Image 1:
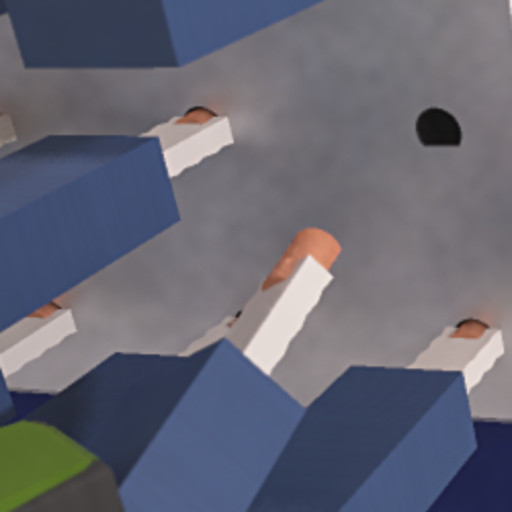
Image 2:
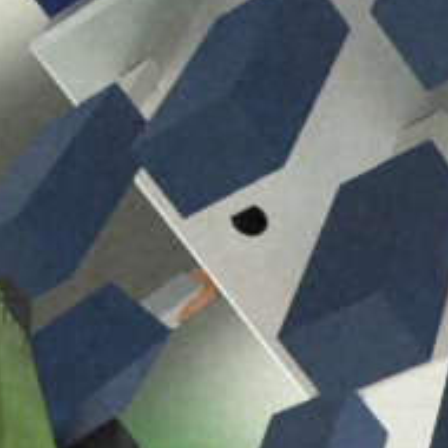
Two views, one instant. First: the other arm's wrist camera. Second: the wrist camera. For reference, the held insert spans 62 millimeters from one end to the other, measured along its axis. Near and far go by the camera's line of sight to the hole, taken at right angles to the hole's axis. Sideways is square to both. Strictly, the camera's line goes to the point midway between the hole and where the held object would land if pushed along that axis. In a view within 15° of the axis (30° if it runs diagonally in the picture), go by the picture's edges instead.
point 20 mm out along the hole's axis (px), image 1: [363, 186]
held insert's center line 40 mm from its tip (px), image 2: [56, 393]
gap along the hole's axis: 27.2 mm
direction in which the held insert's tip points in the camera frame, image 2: [0.51, -0.29, 0.81]
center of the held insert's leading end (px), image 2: [198, 284]
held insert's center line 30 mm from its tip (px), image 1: [190, 438]
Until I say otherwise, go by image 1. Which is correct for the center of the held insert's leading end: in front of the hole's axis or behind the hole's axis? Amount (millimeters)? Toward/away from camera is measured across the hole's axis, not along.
behind, 4.7 mm
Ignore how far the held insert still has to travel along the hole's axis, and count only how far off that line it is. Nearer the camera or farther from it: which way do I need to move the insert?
Nearer the camera.
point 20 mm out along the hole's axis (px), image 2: [216, 287]
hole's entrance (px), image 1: [438, 131]
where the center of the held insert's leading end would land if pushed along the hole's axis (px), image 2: [245, 192]
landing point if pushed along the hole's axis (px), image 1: [425, 164]
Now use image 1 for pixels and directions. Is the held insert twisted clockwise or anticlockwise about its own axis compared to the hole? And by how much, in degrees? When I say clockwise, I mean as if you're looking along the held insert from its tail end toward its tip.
anticlockwise, 27.8°
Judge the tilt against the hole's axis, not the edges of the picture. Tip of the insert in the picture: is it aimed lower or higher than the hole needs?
higher
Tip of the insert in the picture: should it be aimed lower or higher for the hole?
lower
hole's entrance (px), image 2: [249, 219]
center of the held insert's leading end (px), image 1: [319, 246]
